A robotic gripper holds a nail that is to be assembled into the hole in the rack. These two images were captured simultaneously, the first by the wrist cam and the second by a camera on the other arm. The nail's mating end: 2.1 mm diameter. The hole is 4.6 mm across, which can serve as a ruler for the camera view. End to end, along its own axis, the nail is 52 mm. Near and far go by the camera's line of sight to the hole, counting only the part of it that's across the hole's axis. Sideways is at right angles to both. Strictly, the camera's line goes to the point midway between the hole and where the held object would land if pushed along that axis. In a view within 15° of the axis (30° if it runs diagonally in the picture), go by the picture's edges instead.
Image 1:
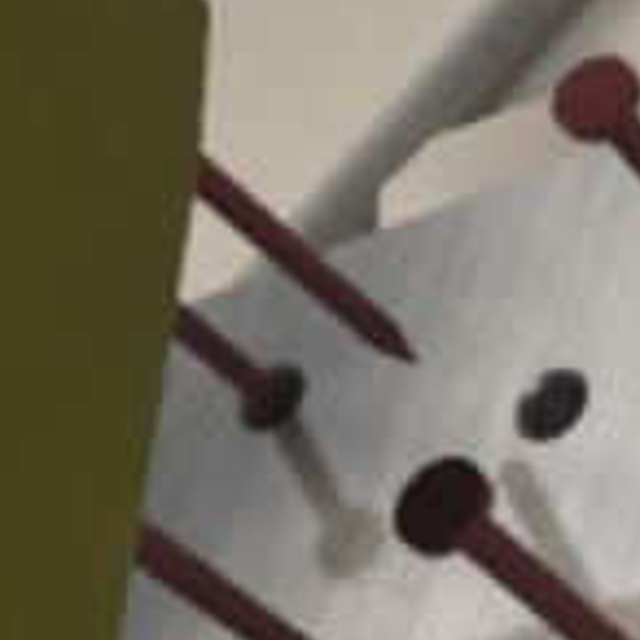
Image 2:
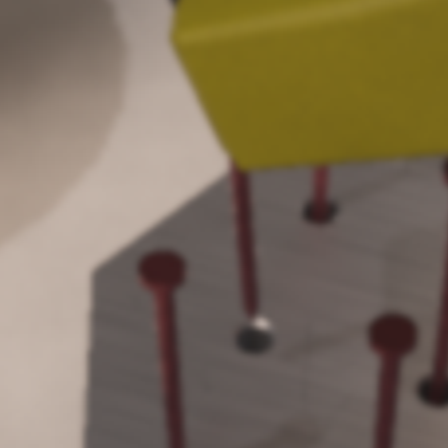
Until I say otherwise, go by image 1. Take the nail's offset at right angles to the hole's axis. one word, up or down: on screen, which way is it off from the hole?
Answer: down
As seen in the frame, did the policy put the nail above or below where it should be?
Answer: Below
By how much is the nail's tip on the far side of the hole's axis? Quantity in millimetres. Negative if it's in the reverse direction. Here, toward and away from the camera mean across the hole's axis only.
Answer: 3.0
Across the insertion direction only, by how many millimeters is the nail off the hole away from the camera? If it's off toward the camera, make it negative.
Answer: +3.0 mm
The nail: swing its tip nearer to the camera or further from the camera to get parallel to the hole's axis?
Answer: Further
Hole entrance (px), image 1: [551, 404]
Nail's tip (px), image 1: [416, 363]
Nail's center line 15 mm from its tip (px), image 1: [266, 232]
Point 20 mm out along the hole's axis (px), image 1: [381, 240]
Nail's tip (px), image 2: [252, 321]
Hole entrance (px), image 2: [254, 337]
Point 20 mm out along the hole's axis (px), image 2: [252, 214]
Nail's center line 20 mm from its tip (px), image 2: [242, 197]
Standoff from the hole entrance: 8.2 mm
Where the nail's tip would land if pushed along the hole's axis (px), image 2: [253, 369]
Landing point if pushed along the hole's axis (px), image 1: [484, 425]
